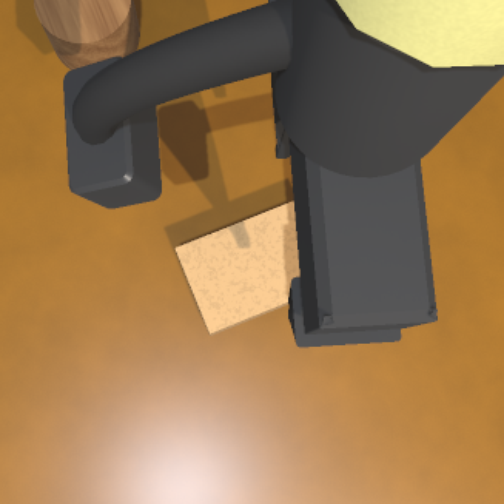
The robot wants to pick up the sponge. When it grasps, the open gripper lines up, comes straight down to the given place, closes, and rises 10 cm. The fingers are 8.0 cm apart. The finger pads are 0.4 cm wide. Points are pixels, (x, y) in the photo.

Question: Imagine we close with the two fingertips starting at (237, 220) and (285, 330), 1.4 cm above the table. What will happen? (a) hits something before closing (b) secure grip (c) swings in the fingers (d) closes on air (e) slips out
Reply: b
